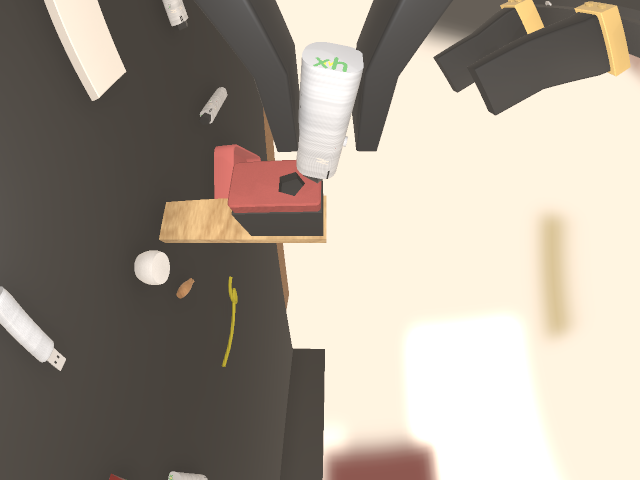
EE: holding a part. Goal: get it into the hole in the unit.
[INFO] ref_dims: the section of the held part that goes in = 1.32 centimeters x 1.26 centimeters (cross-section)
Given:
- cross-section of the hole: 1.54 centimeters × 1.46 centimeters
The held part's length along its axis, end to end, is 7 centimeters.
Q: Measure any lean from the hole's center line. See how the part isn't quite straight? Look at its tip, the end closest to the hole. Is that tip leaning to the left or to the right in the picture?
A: Left
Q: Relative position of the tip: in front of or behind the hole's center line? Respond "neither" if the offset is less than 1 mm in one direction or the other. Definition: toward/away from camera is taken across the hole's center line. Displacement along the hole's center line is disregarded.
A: in front
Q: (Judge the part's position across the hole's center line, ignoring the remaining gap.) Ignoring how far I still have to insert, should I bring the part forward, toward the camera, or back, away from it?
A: I should bring it back.
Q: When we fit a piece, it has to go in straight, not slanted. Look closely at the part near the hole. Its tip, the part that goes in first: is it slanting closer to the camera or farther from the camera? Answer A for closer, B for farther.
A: B
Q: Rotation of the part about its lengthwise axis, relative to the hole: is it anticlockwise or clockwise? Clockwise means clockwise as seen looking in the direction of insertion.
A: clockwise
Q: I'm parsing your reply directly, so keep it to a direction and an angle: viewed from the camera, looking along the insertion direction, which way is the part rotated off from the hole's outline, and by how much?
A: clockwise 10.7°
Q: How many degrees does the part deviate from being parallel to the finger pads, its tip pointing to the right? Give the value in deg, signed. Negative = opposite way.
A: -6.5
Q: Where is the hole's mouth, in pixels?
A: (290, 183)
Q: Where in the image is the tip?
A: (315, 171)
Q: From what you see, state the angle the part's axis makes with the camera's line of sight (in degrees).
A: 28.7°
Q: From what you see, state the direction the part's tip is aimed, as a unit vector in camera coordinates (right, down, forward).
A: [-0.08, 0.23, 0.97]
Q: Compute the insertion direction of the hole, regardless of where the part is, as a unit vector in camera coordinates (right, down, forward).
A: [0.03, 0.28, 0.96]
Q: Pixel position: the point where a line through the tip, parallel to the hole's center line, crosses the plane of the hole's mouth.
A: (316, 184)
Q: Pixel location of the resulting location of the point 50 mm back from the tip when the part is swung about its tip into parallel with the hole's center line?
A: (309, 97)
